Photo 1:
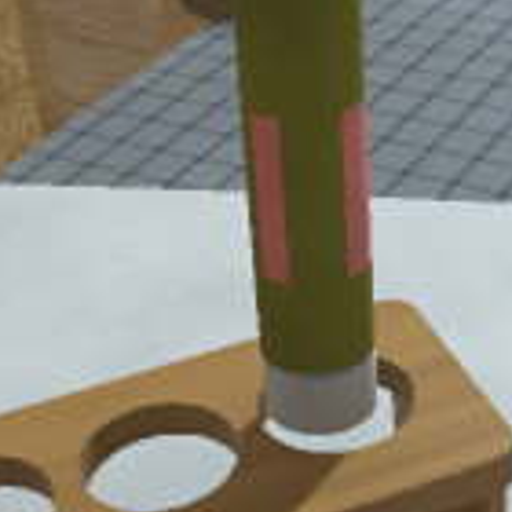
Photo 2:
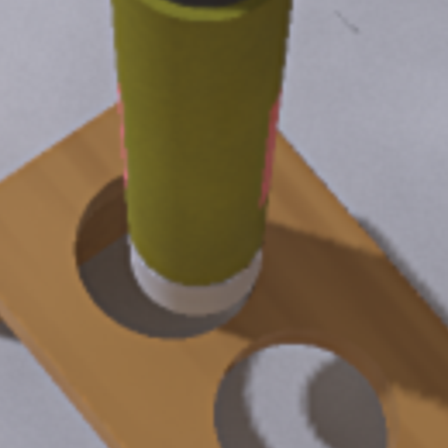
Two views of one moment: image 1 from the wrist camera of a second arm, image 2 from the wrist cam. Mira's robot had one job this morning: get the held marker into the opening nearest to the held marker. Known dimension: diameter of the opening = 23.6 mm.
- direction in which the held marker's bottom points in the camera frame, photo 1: [0.04, 0.87, 0.49]
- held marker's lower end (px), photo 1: (321, 408)
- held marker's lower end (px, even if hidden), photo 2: (196, 257)
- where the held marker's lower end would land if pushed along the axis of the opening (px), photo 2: (195, 260)
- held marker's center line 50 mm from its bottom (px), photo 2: (200, 56)
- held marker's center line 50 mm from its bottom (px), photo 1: (301, 81)
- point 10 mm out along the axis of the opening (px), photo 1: (330, 345)
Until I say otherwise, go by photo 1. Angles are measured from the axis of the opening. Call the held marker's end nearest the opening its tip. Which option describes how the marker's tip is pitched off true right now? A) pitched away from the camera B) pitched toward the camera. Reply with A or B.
B
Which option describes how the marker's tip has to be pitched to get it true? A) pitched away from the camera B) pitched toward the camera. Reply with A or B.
A
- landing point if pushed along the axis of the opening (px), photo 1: (322, 413)
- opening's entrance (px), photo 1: (336, 399)
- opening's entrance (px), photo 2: (167, 251)
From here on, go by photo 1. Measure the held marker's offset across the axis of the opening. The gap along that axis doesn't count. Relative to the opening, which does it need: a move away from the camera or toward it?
away
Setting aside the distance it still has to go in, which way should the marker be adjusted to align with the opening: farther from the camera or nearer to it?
Farther
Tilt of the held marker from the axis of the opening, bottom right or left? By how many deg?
left, 3°
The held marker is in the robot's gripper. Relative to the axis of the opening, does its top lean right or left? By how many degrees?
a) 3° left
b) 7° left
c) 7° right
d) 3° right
d
